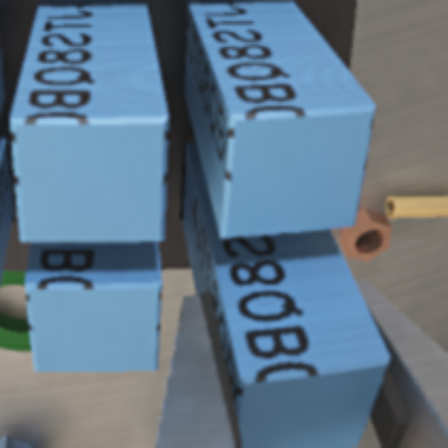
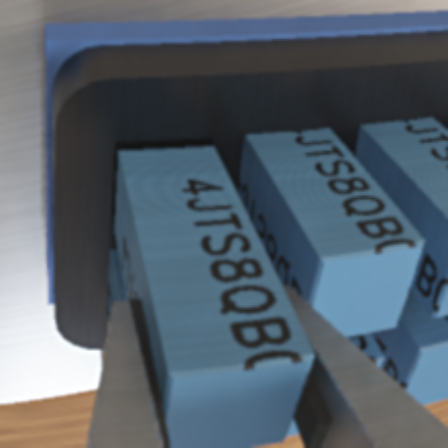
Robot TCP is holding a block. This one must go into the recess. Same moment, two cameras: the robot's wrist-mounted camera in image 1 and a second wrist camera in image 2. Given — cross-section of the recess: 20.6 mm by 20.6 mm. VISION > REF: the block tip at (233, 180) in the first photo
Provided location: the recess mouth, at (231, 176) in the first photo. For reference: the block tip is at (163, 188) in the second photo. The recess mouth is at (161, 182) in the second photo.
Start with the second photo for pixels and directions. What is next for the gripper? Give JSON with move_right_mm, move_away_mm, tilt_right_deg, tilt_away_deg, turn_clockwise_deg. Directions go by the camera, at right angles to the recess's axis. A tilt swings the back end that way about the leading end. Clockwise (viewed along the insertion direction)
{"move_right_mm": 0.1, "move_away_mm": -0.4, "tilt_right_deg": 0, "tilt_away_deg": 0, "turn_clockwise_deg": 0}
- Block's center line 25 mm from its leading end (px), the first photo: (257, 257)
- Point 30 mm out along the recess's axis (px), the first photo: (260, 270)
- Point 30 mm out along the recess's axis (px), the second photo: (190, 269)
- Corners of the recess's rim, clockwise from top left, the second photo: (115, 141), (212, 137), (204, 218), (111, 224)
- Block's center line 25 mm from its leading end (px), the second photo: (186, 260)
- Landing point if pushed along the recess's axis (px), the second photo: (161, 183)
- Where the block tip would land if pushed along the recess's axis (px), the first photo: (231, 175)
